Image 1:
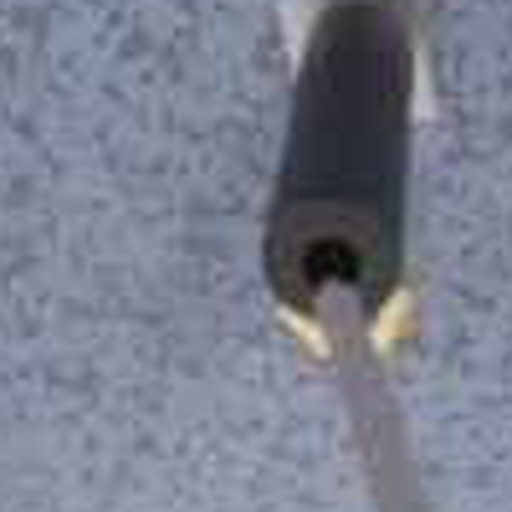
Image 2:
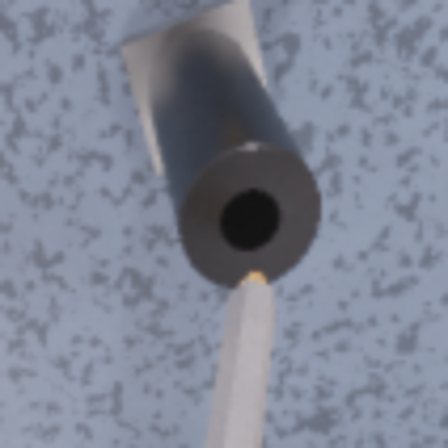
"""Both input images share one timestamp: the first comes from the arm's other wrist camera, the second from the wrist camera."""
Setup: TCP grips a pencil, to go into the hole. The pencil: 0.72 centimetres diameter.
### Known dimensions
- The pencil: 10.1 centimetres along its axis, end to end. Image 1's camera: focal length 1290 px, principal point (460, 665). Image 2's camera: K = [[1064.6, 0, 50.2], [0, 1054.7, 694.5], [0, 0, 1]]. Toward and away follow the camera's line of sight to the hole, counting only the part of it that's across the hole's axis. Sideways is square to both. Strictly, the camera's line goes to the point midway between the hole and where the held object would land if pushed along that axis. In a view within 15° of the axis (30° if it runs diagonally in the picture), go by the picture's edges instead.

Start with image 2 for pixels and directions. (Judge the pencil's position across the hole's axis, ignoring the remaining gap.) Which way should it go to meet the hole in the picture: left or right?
Right

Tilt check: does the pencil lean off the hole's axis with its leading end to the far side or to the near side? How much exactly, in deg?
near side, 2°

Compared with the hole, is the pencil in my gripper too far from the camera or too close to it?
It's too far from the camera.

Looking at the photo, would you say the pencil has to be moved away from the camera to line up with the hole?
No

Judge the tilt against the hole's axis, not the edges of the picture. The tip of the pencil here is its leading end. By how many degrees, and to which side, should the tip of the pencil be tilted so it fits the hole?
13° to the left

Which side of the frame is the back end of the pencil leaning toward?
Left
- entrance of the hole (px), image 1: (331, 264)
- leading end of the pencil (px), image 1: (329, 279)
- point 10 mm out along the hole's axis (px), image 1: (326, 299)
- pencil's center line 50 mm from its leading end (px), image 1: (384, 458)
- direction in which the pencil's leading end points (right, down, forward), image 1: [-0.21, -0.65, 0.73]
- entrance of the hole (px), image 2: (250, 220)
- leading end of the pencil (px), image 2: (256, 271)
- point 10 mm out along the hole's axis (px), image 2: (259, 244)
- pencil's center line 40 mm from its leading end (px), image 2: (235, 429)
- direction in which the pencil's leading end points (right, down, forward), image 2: [0.19, -0.76, 0.62]
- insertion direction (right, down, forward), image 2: [0.00, -0.69, 0.73]
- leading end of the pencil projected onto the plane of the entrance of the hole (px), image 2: (247, 245)
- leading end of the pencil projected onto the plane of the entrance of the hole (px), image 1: (334, 242)
